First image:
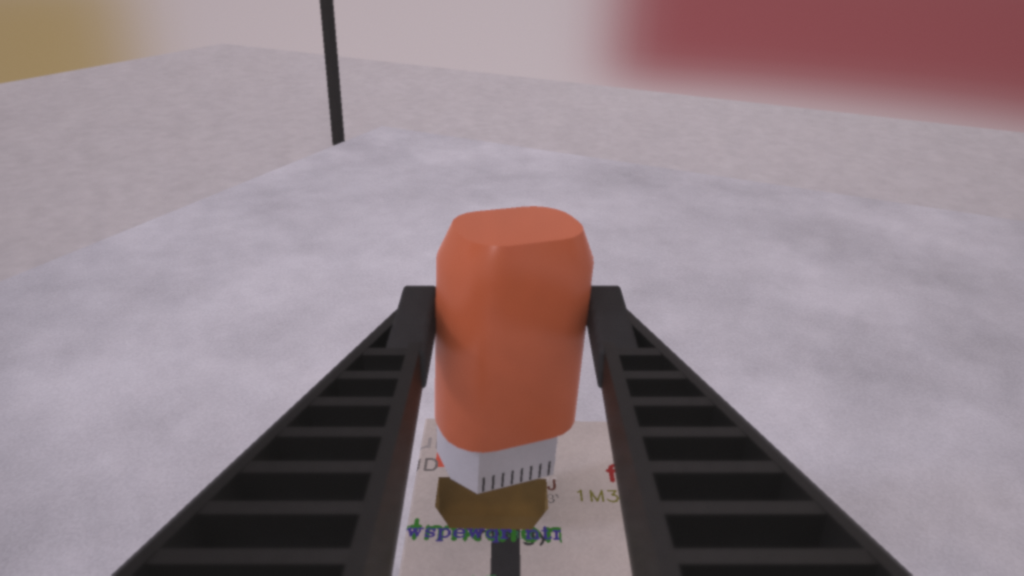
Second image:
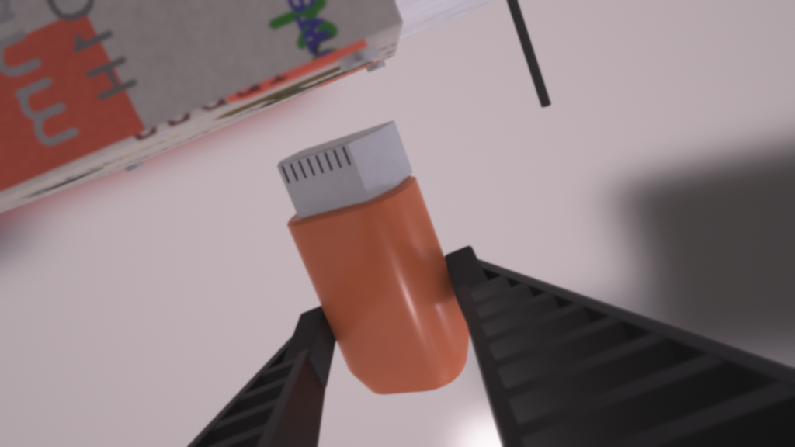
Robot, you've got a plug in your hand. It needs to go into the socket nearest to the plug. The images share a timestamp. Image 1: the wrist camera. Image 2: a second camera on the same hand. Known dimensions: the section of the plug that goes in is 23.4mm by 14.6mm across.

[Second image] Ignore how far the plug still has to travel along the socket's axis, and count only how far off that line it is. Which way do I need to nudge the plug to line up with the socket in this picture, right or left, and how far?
Right, 2 mm
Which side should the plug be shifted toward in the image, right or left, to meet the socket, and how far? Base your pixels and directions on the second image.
Right, 2 mm
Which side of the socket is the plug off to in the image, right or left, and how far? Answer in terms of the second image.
Left, 2 mm
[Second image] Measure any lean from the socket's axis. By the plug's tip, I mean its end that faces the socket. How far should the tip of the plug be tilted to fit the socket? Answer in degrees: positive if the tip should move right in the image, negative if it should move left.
-2°
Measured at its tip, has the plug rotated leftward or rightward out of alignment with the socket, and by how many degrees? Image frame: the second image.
Rightward, 2°
